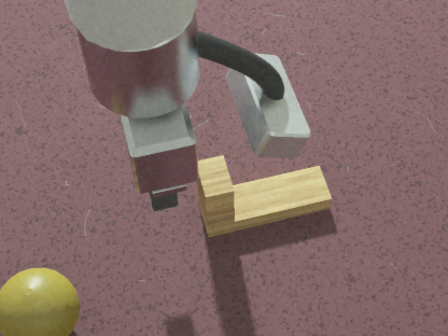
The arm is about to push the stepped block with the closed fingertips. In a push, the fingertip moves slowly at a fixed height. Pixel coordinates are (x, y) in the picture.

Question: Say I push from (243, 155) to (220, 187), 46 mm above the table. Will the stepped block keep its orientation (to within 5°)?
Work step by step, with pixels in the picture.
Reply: In the picture, it goes mostly down.
The center of mass is at (246, 197). Projected to the push's height, it's at (246, 178).
The push's line passes left of the center of mass.
Pushing down, left of the center of mass, turns it counterclockwise.
Answer: No
